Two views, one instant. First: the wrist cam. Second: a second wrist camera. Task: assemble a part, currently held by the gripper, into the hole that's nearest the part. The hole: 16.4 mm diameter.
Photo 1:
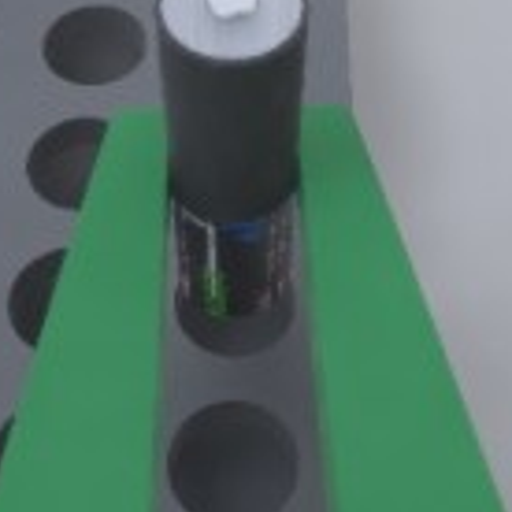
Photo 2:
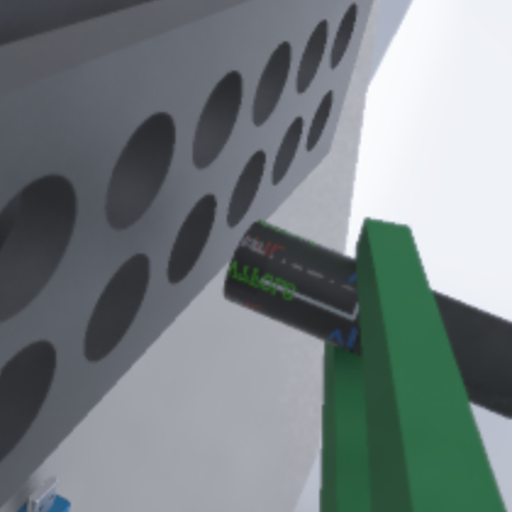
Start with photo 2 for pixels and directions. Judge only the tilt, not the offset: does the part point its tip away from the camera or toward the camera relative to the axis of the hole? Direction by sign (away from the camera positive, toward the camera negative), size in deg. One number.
0
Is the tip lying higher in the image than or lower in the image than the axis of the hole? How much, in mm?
0 mm
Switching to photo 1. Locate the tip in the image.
[234, 268]
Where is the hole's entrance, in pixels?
[234, 301]
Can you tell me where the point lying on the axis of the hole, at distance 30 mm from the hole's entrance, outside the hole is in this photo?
[233, 179]
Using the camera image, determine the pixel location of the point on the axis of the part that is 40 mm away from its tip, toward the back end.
[232, 72]
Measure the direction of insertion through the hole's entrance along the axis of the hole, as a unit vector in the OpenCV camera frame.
[0.00, 0.56, 0.83]
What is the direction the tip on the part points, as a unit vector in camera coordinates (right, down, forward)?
[0.00, 0.56, 0.83]
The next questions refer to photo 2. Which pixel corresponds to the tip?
[241, 258]
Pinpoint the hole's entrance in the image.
[193, 238]
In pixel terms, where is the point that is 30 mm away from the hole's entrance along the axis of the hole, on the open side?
[357, 306]
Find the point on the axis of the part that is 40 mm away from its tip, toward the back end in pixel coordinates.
[468, 352]
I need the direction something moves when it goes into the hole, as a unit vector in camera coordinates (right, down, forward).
[-0.92, -0.36, 0.13]
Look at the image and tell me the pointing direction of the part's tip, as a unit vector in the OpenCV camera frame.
[-0.92, -0.36, 0.13]
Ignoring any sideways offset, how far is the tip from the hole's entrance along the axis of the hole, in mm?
9 mm
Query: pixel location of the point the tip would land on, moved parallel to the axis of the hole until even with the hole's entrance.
[193, 238]
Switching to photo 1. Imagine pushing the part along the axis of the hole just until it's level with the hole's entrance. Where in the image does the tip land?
[234, 301]
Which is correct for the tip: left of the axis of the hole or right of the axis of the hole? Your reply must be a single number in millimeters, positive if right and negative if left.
0
